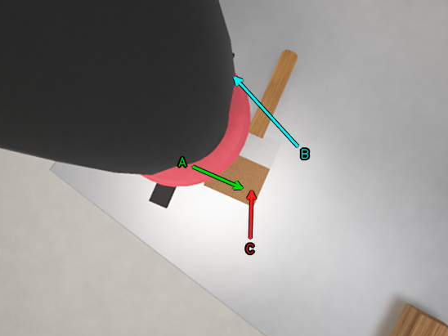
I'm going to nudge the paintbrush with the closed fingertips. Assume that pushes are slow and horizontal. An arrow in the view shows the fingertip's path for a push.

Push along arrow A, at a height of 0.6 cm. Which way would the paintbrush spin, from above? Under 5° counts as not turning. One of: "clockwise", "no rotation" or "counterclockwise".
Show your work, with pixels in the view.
The push goes from [193, 166] to [241, 187].
In the view, it goes mostly right.
The center of mass is at [252, 141].
The push's line passes below the center of mass.
Pushing right, below the center of mass, turns it counterclockwise.
Answer: counterclockwise
